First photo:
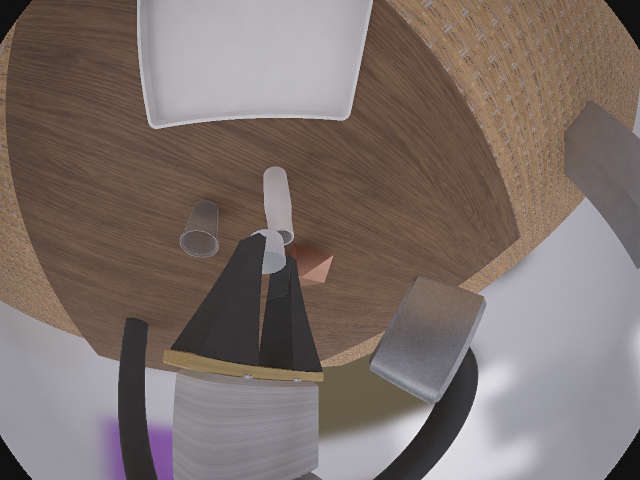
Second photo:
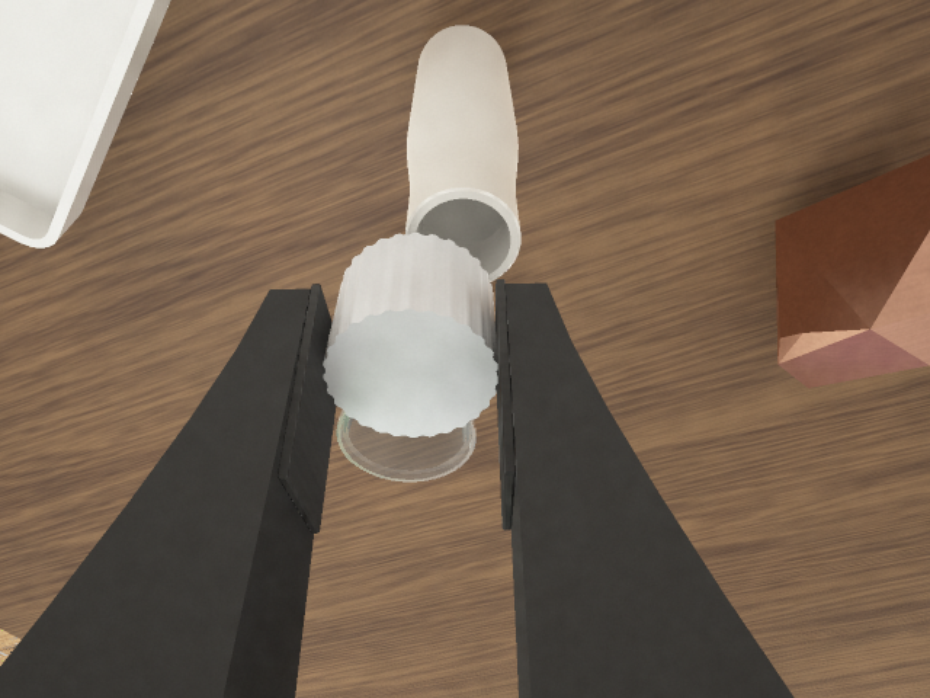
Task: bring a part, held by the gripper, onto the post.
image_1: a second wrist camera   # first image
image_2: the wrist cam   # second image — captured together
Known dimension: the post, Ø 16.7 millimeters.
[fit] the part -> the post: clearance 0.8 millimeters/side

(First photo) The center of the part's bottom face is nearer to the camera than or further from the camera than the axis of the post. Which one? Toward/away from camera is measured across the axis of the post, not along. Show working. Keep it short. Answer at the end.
The first photo: leading end at (265, 241), post at (281, 237)
The second photo: leading end at (417, 299), post at (462, 242)
Let g be the gap along the axis, d the offset away from the first photo's camera, and s the offset to the right in the first photo
s ≈ -10.3 mm
In the first photo it looks 1.2 mm out along the axis: 0.74 g + 0.67 d + 0.03 s = 1.2
In the second photo it looks -6.8 mm across the axis (right is positive): 0.82 d + 0.57 s = -6.8
Solving: g = 3.1 mm, d = -1.1 mm
Answer: nearer
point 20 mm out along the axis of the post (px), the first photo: (284, 262)
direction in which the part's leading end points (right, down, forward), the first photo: [-0.20, -0.75, 0.64]
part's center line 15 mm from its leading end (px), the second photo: (412, 367)
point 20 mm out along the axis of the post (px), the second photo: (463, 330)
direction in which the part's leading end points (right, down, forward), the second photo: [-0.01, -0.65, 0.76]
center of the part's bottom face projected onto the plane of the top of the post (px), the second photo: (418, 287)
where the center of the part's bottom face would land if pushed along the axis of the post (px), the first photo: (265, 238)
